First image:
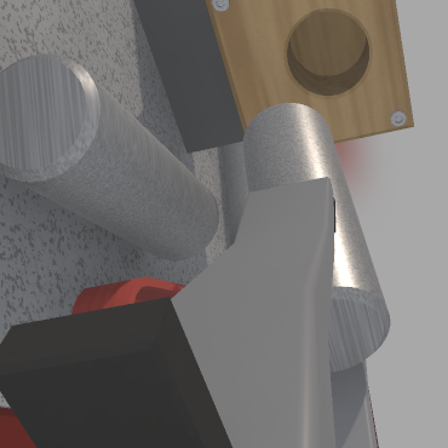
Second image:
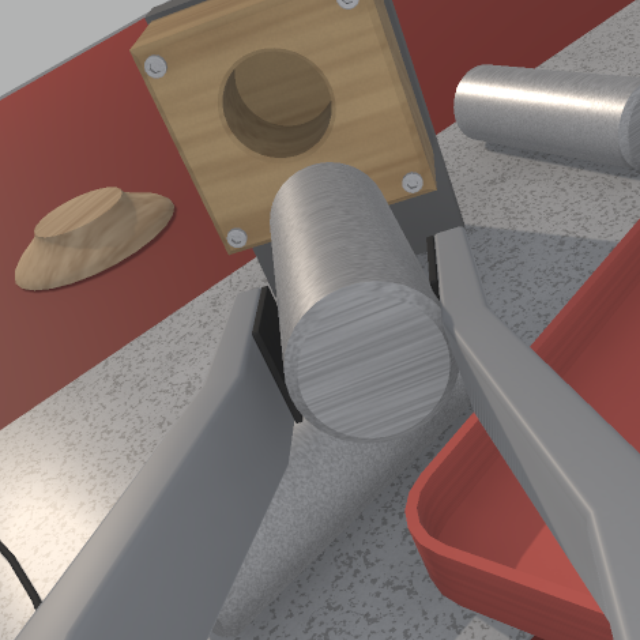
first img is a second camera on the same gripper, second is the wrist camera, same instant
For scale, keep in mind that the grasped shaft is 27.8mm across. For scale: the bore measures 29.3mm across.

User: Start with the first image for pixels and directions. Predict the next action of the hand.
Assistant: Tilt the grasped shaft's rear end 10° to the left and 9° toward the viewer, pivoting on its tip. Move the grasped shaft 12.4 mm to the right and 15.2 mm toward the viewer. Then guide it straight in.
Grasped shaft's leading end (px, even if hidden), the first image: [286, 140]
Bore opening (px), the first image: [328, 55]
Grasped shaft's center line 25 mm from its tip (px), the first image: [296, 185]
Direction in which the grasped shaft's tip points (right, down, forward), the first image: [-0.14, -0.68, 0.72]
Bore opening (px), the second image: [276, 107]
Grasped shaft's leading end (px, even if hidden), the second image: [328, 219]
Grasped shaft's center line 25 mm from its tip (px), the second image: [338, 251]
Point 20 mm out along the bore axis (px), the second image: [268, 135]
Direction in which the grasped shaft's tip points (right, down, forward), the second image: [-0.12, -0.41, 0.91]
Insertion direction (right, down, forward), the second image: [0.02, -0.57, 0.82]
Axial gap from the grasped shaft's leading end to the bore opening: 43.1 mm
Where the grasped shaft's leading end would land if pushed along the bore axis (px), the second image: [337, 149]
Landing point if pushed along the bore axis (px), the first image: [291, 96]

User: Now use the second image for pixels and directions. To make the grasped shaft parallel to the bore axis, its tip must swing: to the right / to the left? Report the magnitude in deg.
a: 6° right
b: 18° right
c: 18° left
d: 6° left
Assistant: a

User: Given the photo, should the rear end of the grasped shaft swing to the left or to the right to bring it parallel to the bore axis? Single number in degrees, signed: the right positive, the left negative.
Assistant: -6

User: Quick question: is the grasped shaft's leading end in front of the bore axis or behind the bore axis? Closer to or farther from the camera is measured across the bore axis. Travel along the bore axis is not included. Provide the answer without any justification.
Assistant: Behind

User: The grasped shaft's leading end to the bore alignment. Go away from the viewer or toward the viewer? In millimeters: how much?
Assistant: 7.7 mm toward
